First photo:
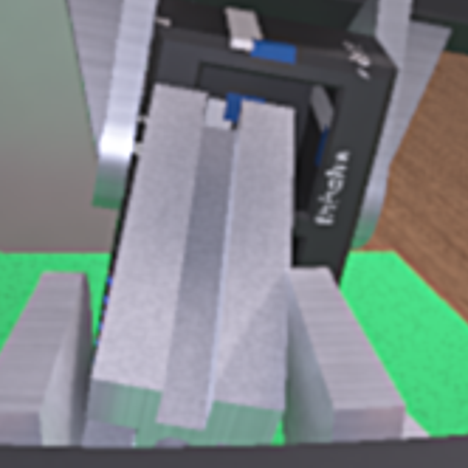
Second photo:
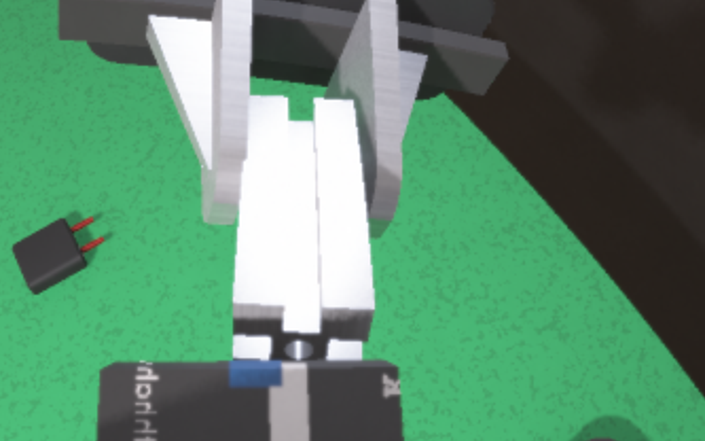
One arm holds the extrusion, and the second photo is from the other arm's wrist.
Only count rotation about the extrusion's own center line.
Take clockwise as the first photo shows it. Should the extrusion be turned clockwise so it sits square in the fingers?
no
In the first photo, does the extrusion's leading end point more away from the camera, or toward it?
away
